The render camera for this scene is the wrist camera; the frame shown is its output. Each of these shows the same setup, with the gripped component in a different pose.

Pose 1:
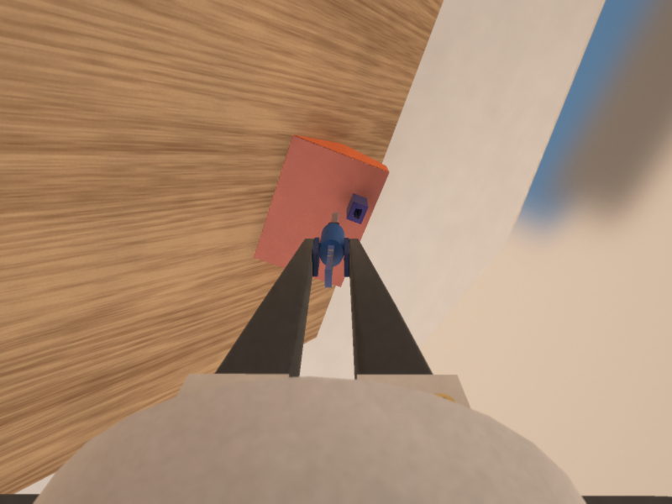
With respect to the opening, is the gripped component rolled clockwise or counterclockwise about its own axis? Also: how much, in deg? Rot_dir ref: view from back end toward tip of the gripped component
Counterclockwise, 20°
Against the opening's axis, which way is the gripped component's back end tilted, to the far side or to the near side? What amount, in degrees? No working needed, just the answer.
0°
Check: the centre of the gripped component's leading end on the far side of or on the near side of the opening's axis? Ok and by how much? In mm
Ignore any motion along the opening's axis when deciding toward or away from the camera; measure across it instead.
Far side, 1 mm
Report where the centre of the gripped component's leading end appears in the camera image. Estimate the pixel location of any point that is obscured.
[335, 216]
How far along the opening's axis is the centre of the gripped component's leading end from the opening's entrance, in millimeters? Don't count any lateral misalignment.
2 mm

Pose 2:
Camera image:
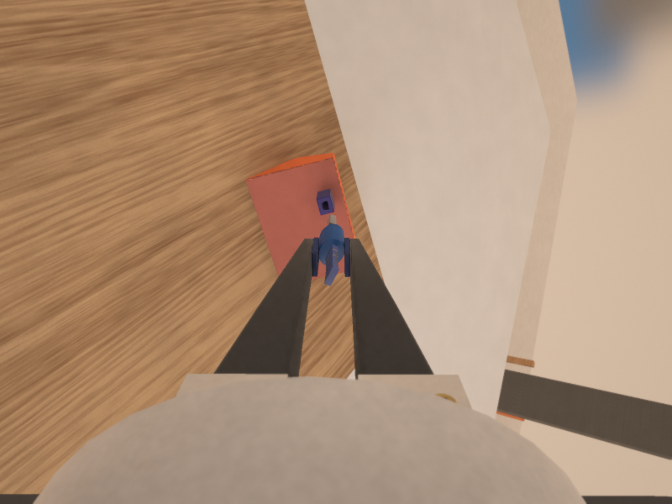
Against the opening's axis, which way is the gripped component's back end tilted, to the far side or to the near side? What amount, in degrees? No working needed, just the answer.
Near side, 1°
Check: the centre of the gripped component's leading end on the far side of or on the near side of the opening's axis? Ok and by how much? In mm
Near side, 1 mm
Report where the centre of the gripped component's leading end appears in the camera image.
[331, 218]
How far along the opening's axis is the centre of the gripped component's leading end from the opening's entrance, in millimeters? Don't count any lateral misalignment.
24 mm

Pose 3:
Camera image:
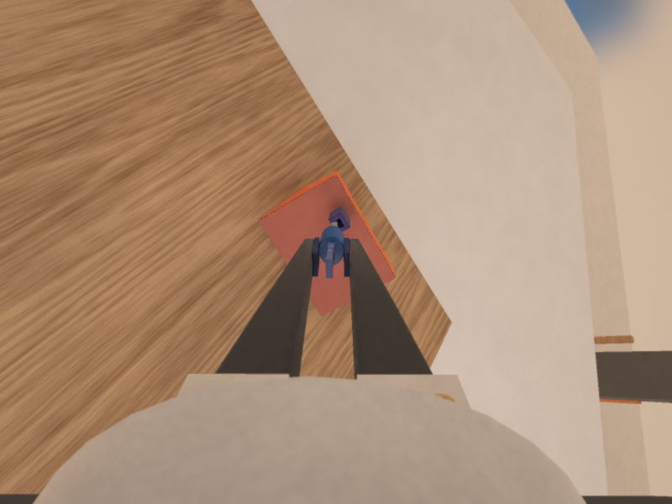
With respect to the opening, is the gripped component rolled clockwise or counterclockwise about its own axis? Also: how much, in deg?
Clockwise, 29°
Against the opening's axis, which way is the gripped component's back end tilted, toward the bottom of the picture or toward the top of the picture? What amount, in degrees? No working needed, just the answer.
Up, 3°
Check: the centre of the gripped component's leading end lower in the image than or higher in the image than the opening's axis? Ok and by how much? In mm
Higher, 3 mm
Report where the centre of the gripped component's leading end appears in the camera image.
[334, 226]
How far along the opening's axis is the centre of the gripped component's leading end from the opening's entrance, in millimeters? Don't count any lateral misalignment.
Hard to tell when looking along the axis: probably 0 to 20 mm. A look from the side would settle it.
